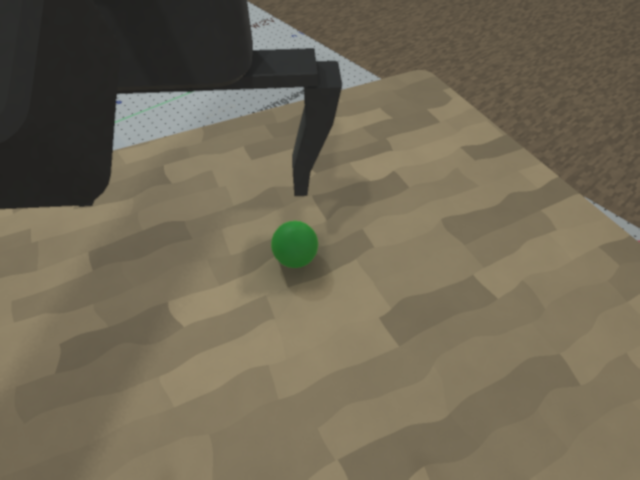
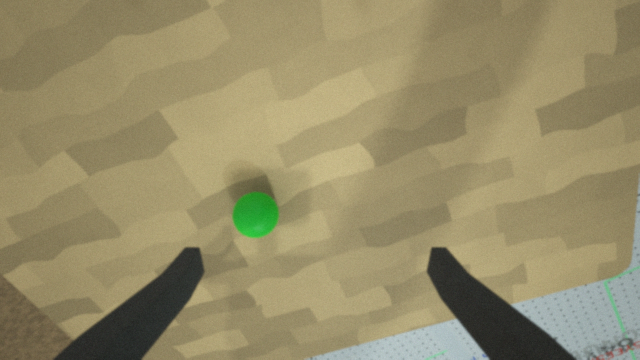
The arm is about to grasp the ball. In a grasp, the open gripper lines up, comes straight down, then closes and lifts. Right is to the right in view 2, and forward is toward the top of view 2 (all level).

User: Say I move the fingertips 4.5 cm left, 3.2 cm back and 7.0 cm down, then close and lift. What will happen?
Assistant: The fingers miss it, and close on air.

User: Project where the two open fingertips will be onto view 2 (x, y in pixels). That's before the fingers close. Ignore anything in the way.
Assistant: (183, 231) and (325, 231)

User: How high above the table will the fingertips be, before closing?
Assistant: 3.9 cm
